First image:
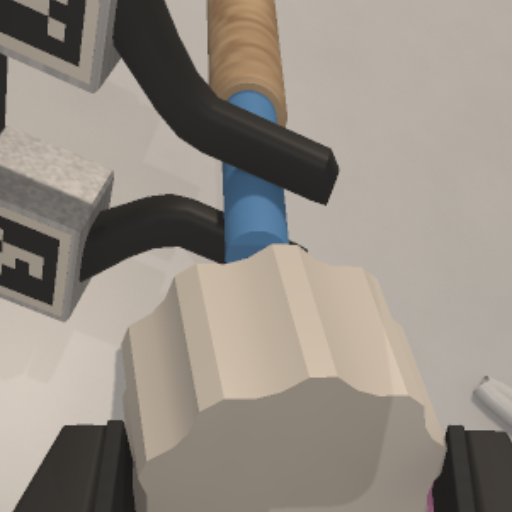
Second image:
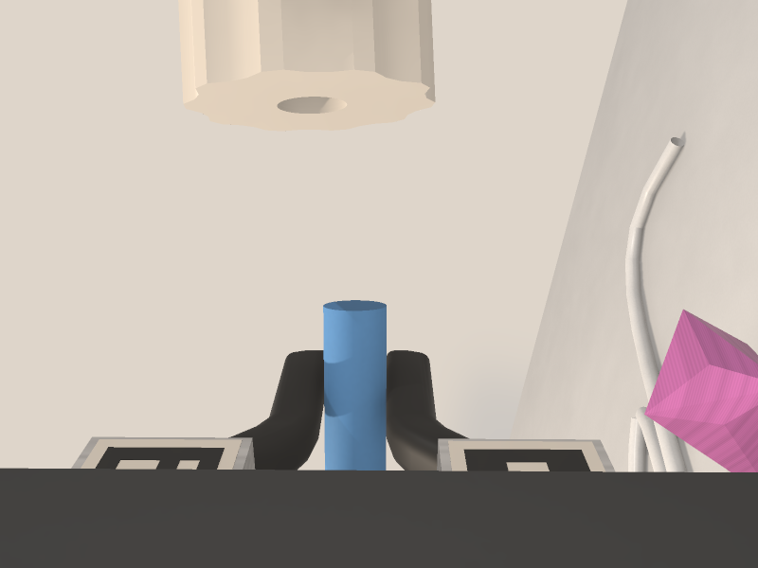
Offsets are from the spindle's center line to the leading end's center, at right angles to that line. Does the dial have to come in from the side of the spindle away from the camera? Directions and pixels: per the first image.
No
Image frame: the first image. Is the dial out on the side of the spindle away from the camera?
No
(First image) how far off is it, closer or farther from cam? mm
closer, 5.7 mm
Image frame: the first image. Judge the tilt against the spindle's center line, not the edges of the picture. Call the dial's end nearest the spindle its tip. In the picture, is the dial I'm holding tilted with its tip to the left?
Yes
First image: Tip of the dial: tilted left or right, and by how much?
Left by 7.2°
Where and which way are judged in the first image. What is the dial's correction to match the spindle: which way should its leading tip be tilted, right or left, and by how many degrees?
Right, 7.2 degrees
